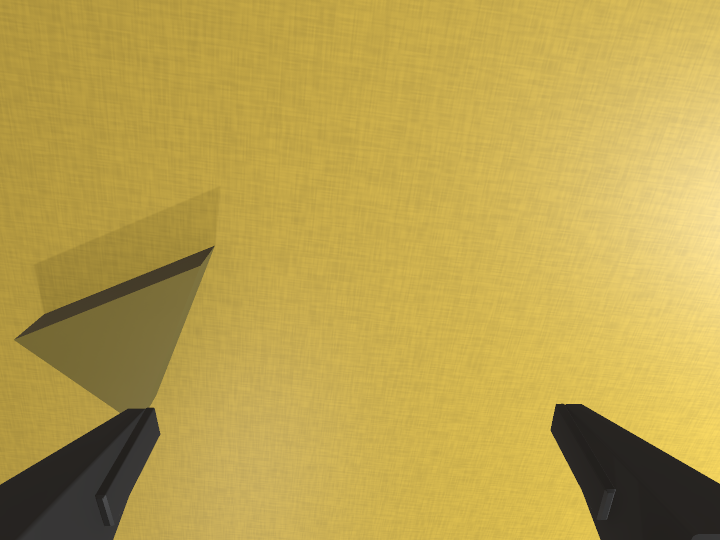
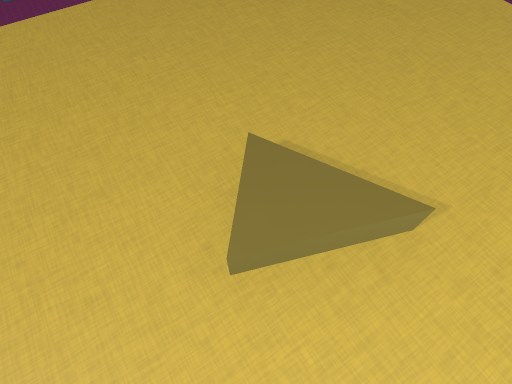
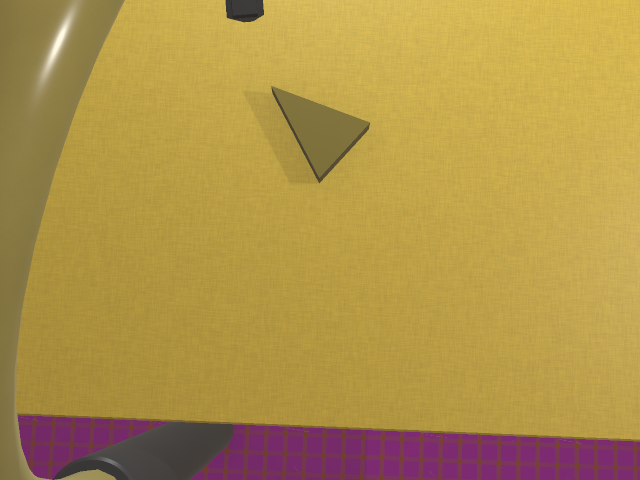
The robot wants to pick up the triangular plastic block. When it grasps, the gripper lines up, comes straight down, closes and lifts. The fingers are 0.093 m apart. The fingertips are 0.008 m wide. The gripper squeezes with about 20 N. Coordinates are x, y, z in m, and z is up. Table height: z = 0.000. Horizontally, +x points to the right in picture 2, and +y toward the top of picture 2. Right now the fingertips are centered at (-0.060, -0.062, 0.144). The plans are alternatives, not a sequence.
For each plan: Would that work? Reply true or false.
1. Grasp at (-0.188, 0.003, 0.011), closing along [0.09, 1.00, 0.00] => true
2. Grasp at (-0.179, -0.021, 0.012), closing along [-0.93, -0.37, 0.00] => false
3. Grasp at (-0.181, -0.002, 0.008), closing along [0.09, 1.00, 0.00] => true
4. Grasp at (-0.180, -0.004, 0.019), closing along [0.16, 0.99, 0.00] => true
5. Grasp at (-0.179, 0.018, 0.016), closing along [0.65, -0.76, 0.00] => false
